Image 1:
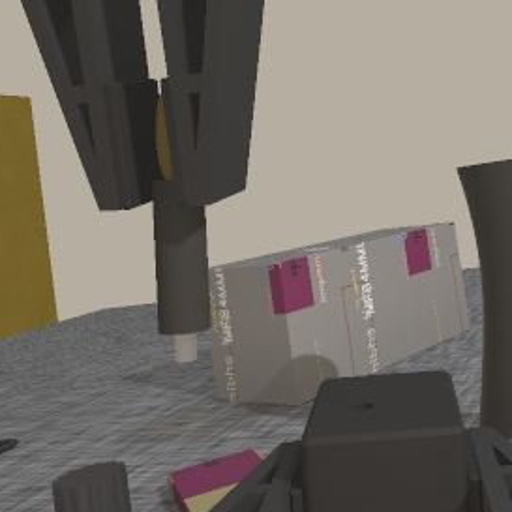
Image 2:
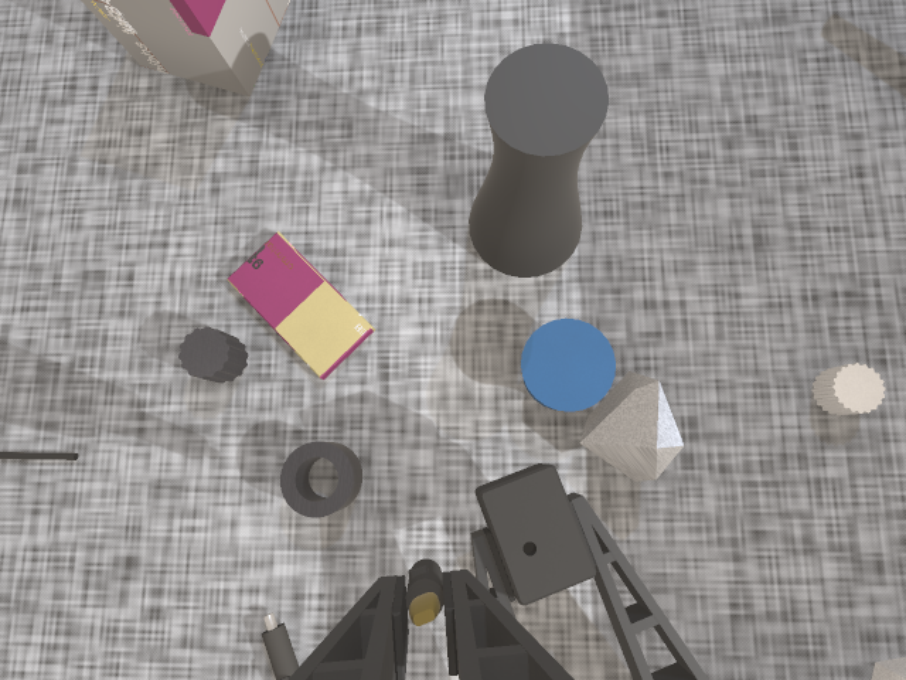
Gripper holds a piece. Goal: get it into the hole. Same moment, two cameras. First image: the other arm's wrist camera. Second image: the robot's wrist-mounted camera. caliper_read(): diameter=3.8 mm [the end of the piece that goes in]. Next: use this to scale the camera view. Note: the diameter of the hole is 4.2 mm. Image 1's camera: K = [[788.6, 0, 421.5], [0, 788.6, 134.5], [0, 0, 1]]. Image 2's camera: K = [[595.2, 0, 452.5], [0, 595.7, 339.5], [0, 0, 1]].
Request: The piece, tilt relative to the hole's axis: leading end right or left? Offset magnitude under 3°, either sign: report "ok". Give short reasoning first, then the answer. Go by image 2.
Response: Leading end at [426, 572]
30 mm back along its center line: [425, 596]
If it were straight, that would be at [424, 596]
The difference has a component of 0.8 px right
At about 4.17 px/mm, that's 0.8 / 4.17 = 0.2 mm
Its back end leans asin(0.2 / 30) = 0° that way
Final answer: ok
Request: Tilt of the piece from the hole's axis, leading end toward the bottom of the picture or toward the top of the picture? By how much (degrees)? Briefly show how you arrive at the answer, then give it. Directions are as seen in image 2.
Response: Leading end at [426, 572]
30 mm back along its center line: [425, 596]
If it were straight, that would be at [424, 596]
The difference has a component of 0.3 px toward the bottom of the picture
At about 4.43 px/mm, that's 0.3 / 4.43 = 0.1 mm
Its back end leans asin(0.1 / 30) = 0° that way
Final answer: 0°
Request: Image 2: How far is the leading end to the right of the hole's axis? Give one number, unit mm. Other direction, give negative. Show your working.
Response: Leading end at [426, 572], hole at [529, 548]
Gap along the axis ≈ 8.8 mm
Pushed straight in, it lands at [426, 566]
Its miss has a component of 103.4 px left
Scale that way ≈ 3.26 px/mm
Offset = 103.4 / 3.26 = 31.7 mm
Final answer: -31.7
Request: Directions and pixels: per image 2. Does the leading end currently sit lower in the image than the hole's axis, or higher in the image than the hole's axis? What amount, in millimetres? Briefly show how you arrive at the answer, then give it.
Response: Leading end at [426, 572], hole at [529, 548]
Gap along the axis ≈ 8.8 mm
Pushed straight in, it lands at [426, 566]
Its miss has a component of 17.1 px toward the bottom of the picture
Scale that way ≈ 3.44 px/mm
Offset = 17.1 / 3.44 = 5.0 mm
Final answer: lower, 5.0 mm
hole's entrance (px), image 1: [361, 406]
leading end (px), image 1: [186, 359]
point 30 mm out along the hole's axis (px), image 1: [350, 233]
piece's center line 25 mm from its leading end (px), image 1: [179, 221]
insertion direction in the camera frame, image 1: [0.06, 1.00, -0.04]
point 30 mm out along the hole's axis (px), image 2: [548, 567]
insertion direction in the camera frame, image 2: [-0.03, 0.19, 0.98]
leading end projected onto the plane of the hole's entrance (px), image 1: [189, 408]
